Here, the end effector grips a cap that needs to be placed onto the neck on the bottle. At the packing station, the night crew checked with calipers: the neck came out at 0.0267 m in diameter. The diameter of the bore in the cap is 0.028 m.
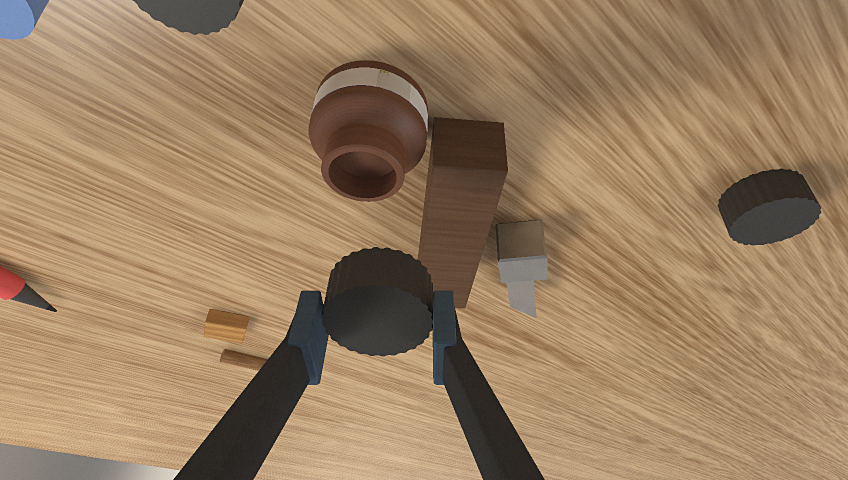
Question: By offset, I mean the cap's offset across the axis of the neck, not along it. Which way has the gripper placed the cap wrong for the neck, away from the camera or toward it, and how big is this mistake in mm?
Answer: Away from the camera, 14 mm.
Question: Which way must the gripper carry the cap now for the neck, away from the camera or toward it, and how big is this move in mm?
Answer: Toward the camera, 14 mm.
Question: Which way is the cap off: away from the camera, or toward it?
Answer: away
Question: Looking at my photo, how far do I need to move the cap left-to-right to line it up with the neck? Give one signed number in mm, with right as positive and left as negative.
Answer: -10 mm
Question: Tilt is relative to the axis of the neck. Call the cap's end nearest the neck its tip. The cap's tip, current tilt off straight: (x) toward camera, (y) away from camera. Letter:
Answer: y
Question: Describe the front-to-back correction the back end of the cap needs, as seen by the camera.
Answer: Leaning away from the camera
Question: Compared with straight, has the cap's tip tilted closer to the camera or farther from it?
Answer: Farther from the camera.
